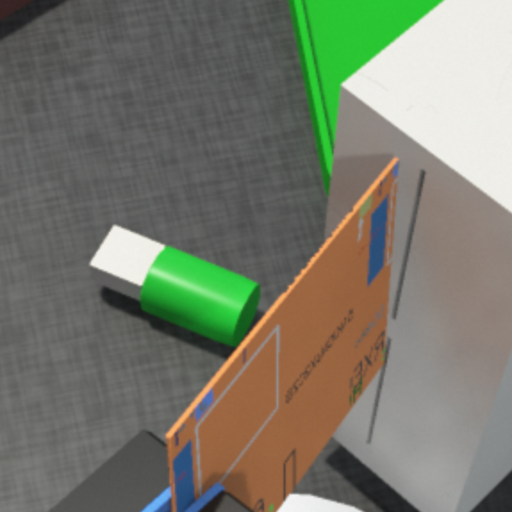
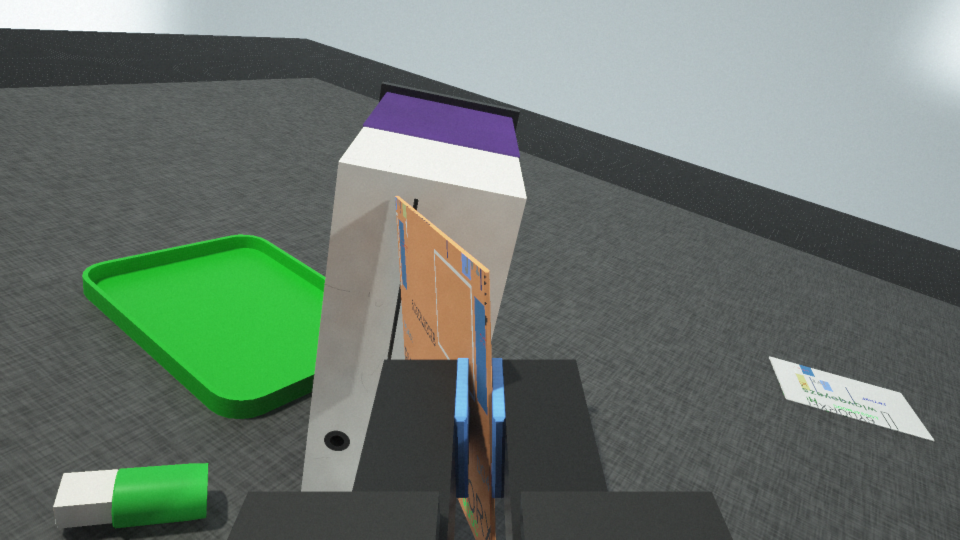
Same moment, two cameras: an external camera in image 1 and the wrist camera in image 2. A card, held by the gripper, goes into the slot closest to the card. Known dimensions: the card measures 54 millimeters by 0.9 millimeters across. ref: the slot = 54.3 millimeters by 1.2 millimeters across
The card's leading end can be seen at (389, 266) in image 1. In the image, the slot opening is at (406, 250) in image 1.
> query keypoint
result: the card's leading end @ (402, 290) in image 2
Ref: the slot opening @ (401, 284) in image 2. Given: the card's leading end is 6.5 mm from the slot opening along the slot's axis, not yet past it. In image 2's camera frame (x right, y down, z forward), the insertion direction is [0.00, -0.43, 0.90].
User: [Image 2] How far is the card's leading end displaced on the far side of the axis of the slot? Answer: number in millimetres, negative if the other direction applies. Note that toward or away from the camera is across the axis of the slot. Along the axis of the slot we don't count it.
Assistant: -2

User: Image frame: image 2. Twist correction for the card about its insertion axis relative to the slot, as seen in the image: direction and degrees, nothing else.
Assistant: clockwise 12°

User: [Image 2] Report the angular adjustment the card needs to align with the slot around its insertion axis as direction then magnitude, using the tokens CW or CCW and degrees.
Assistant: CW 12

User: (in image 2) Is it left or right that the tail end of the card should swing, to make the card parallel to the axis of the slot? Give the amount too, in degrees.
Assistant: Left, 13 degrees

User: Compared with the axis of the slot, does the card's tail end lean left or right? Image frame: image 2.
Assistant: Right

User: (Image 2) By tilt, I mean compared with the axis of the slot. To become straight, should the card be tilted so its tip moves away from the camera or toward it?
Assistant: It should be tilted so its tip moves toward the camera.
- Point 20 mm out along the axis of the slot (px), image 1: (342, 308)
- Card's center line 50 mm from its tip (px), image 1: (275, 416)
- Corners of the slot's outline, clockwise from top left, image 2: (413, 202), (418, 202), (391, 358), (387, 357)
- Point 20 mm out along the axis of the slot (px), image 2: (393, 318)
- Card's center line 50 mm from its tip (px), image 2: (441, 353)
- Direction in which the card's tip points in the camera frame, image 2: [-0.28, -0.24, 0.93]
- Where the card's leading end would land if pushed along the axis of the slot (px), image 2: (404, 280)
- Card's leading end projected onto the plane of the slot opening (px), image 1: (410, 248)

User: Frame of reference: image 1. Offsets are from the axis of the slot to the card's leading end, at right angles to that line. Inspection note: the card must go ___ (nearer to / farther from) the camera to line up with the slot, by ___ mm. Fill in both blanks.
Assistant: Farther from, 2 mm

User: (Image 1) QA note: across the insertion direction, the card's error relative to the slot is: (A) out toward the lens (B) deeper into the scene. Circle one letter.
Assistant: A
